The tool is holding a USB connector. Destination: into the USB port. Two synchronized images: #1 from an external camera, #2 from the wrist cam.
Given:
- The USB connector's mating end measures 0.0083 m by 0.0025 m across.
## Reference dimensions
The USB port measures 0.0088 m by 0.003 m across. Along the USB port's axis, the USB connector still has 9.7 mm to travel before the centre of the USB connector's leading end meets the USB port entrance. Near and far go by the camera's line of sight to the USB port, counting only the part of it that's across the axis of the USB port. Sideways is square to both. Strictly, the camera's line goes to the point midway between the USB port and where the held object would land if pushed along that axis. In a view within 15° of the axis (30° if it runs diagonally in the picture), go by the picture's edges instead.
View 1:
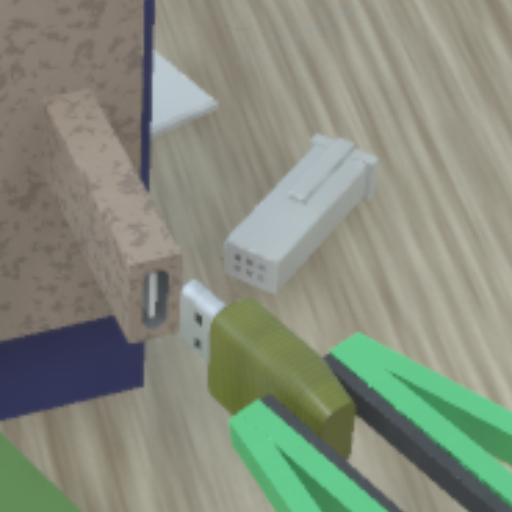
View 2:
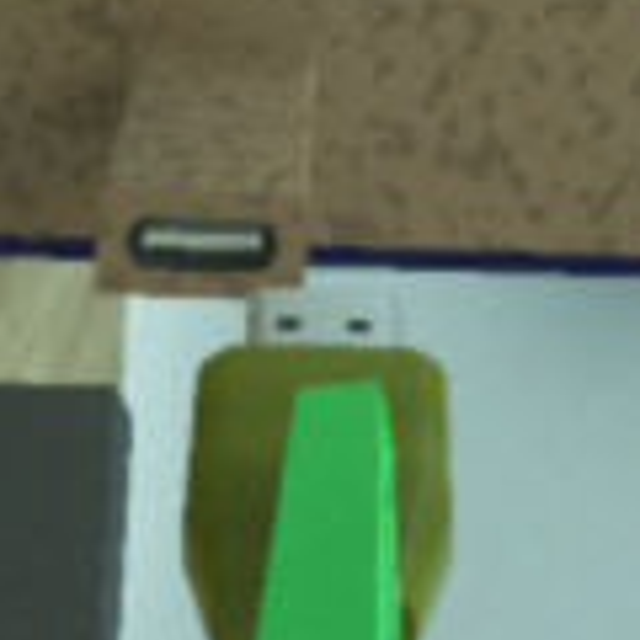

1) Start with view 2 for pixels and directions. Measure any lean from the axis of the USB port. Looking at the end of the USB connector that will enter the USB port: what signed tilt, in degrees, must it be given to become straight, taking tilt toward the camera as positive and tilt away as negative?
-18.0°

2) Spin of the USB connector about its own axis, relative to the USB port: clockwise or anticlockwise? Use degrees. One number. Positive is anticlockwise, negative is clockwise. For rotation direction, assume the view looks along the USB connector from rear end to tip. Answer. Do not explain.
1.0

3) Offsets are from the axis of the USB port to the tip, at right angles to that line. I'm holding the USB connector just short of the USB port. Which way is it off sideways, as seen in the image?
Right.

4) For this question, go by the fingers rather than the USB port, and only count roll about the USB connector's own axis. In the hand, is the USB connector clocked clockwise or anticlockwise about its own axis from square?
clockwise
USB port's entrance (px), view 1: [155, 299]
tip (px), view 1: [187, 308]
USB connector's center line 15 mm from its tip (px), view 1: [278, 389]
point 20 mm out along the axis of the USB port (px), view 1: [219, 421]
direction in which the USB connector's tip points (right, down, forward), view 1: [-0.60, -0.60, 0.53]
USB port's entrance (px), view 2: [201, 244]
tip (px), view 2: [324, 305]
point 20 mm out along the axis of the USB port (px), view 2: [180, 370]
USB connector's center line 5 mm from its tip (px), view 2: [322, 366]
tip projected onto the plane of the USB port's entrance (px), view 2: [326, 248]
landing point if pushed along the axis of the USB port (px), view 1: [156, 251]
